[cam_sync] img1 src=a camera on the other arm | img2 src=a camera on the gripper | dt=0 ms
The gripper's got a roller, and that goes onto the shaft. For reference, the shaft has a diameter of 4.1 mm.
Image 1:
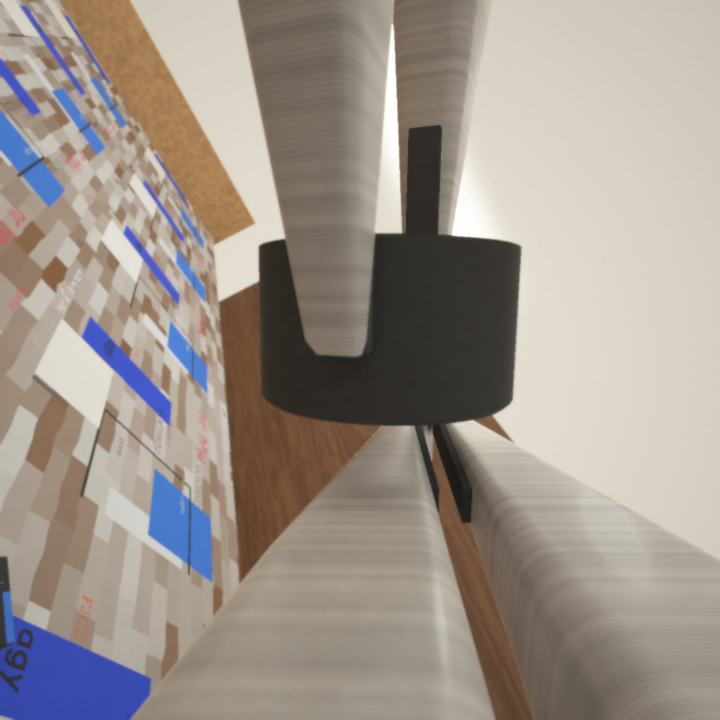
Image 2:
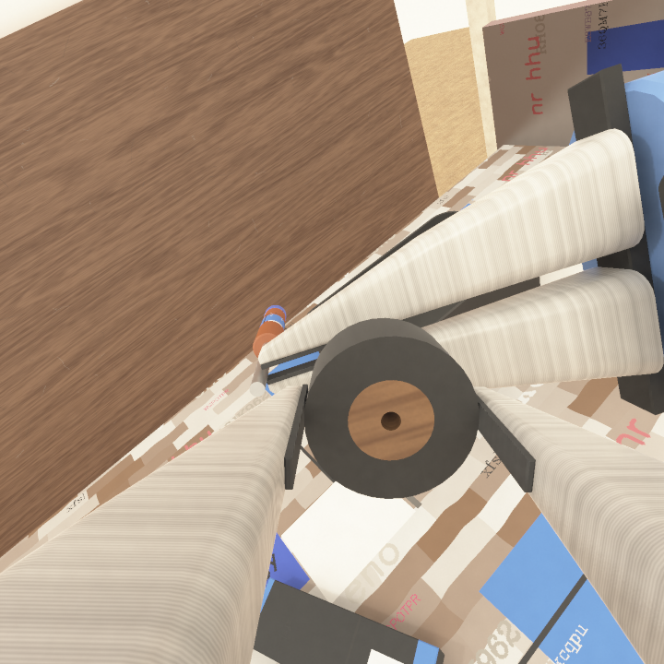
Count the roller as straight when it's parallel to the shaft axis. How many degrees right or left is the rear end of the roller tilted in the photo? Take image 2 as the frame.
6° left.
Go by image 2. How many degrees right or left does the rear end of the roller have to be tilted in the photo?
6° right.
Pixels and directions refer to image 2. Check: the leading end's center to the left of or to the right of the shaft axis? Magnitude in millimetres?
32.3 mm right
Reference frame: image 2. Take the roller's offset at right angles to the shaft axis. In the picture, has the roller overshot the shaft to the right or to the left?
It has overshot to the right.
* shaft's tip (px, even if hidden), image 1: x=425, y=359
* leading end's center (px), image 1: x=384, y=394
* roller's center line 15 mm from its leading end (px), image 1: x=386, y=296
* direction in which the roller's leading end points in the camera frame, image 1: [-0.01, 0.99, 0.14]
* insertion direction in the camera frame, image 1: [0.02, 0.97, 0.24]
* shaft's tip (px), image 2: x=257, y=389
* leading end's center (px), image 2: x=381, y=387
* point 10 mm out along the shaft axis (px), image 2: x=253, y=403
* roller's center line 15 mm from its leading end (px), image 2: x=387, y=409
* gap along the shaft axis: 2.1 mm
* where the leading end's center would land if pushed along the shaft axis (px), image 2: x=380, y=384
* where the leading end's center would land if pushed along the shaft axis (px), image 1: x=384, y=407
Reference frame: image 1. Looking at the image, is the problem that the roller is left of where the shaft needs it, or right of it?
It's left of it.
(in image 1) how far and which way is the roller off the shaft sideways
7.2 mm left
